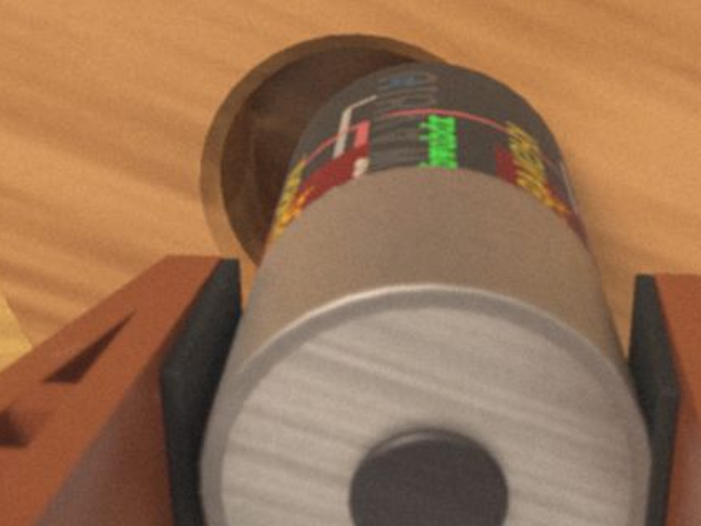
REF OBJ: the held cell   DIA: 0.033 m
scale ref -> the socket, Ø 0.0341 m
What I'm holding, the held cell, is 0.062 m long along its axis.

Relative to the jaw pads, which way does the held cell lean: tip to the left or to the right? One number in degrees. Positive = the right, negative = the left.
-4
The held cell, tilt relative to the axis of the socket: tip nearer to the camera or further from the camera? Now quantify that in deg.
Further, 1°
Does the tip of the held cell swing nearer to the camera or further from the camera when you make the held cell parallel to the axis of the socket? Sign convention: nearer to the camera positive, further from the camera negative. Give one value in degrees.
1
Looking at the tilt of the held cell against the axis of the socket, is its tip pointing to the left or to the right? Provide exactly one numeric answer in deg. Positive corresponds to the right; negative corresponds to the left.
-2
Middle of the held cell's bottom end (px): [429, 200]
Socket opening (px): [360, 193]
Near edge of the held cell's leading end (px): [457, 64]
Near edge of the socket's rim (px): [386, 55]
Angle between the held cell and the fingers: 4°
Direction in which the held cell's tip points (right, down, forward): [-0.05, -0.43, 0.90]
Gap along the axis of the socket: 0.0023 m
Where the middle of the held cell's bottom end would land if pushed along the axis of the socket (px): [429, 193]
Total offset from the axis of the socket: 0.0082 m
